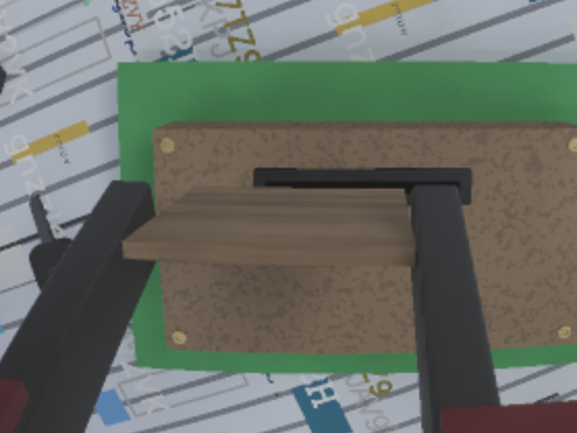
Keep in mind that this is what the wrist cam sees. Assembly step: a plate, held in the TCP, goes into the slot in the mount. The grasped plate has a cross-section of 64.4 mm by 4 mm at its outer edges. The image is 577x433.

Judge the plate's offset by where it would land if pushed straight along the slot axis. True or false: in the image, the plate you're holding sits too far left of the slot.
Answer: True
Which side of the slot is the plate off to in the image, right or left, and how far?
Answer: Left, 20.1 mm
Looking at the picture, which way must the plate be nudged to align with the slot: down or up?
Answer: Down
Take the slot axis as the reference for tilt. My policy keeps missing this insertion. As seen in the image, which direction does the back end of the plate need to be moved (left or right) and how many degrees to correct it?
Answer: Right, 2 degrees
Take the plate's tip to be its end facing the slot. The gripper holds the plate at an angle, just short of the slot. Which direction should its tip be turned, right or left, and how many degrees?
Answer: Left, 2 degrees
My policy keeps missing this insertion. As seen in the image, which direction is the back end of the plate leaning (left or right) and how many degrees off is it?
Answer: Left, 2 degrees
